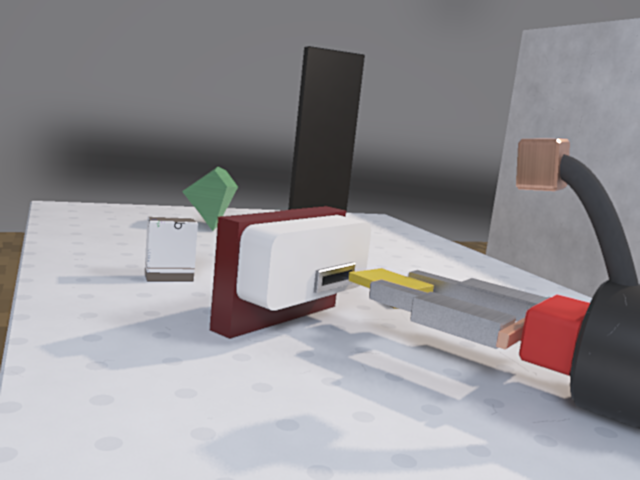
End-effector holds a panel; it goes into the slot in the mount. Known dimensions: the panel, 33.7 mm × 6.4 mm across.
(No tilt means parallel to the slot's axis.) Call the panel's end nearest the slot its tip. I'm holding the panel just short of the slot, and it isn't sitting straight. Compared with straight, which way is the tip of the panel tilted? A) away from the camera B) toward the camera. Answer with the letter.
A

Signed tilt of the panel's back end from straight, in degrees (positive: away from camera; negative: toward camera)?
-9°

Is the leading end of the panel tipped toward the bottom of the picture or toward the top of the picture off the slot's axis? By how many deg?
up, 3 deg

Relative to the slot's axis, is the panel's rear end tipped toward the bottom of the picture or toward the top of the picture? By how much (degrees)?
down, 3 deg

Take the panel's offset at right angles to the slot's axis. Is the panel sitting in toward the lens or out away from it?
out

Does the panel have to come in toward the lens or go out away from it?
in
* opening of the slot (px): [337, 277]
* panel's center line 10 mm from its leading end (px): [375, 277]
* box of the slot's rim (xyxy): [321, 269, 352, 286]
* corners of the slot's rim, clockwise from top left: [322, 276], [352, 269], [350, 278], [321, 286]
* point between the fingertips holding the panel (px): [392, 282]
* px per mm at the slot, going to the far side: 0.8
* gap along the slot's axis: 4.1 mm
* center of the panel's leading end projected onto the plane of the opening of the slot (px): [360, 272]
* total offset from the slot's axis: 28.7 mm
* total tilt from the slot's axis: 9 deg
